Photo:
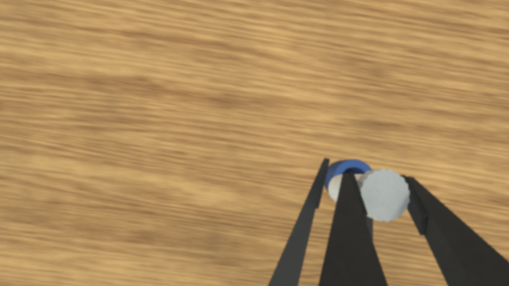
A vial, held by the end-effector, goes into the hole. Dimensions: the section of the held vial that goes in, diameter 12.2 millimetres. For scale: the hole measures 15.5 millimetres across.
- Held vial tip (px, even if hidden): (341, 188)
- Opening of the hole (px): (354, 181)
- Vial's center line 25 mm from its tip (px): (351, 190)
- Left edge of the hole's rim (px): (340, 181)
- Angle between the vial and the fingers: 22°
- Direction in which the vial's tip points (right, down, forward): [-0.13, 0.22, 0.97]
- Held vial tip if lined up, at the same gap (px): (376, 185)
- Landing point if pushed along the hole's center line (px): (326, 184)

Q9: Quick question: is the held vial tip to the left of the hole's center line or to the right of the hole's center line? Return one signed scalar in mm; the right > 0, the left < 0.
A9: -15.5

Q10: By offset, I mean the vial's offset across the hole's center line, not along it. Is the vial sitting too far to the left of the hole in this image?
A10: Yes

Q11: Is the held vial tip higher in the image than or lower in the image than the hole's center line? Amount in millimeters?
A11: Lower, 1.6 mm

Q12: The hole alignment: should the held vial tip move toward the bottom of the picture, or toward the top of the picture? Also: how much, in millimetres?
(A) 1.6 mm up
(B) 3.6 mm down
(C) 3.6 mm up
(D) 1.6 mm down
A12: A

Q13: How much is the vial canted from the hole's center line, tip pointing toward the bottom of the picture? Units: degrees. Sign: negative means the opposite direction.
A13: 1
